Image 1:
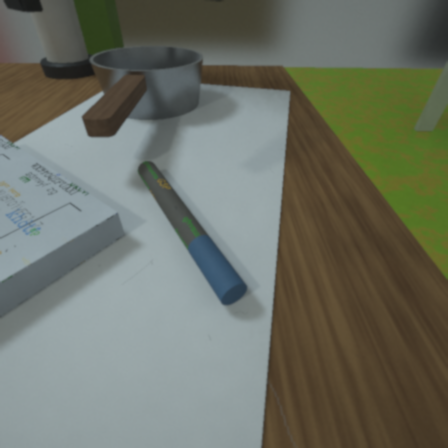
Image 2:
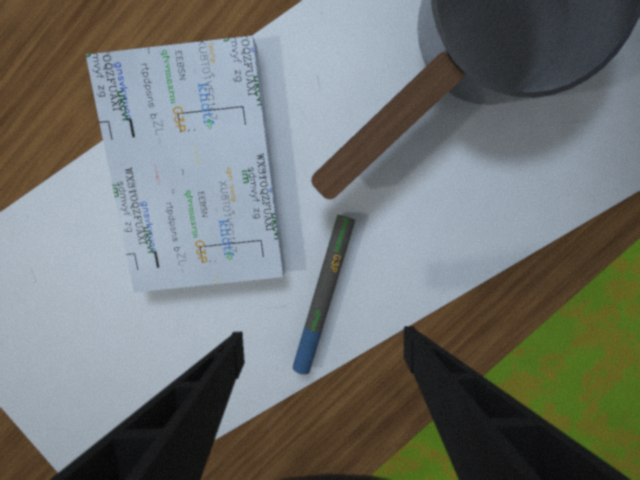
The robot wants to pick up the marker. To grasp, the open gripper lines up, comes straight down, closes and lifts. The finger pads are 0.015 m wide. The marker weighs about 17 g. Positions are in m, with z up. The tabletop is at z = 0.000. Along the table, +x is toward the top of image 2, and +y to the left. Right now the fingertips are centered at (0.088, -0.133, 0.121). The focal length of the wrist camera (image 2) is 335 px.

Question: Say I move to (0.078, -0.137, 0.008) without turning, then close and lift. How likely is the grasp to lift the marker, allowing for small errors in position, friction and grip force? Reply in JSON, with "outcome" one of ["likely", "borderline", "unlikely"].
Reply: {"outcome": "borderline"}
